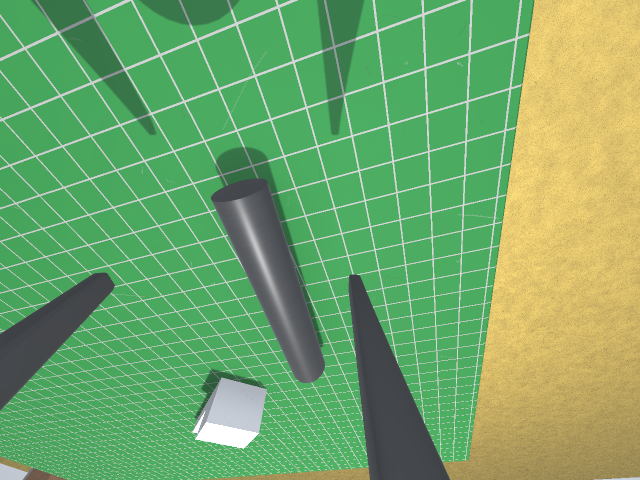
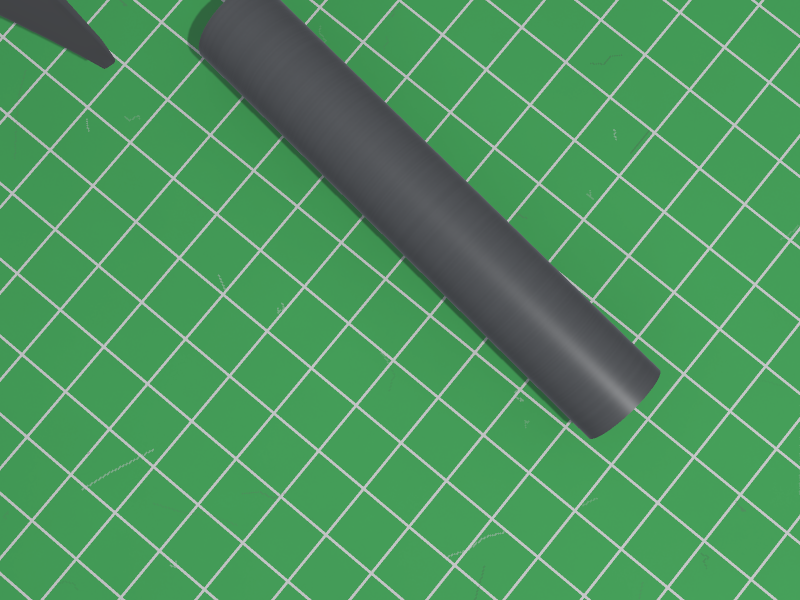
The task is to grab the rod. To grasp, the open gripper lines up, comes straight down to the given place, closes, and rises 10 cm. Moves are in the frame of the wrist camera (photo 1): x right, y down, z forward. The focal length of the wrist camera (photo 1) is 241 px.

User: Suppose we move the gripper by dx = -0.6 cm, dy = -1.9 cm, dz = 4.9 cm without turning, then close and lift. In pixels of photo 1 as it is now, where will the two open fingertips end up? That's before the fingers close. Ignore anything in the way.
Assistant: (170, 235) and (329, 236)

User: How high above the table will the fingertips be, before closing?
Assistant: 2.8 cm

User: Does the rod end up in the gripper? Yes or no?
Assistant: No

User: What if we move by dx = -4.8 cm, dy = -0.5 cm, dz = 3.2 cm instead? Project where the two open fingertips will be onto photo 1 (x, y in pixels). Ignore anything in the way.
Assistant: (75, 261) and (254, 262)

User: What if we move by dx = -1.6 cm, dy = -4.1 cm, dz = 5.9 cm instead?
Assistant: (164, 203) and (313, 204)

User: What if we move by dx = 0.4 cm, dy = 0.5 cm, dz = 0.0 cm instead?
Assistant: (120, 292) and (358, 294)

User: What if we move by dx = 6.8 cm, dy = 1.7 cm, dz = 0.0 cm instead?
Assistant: (273, 320) and (513, 323)
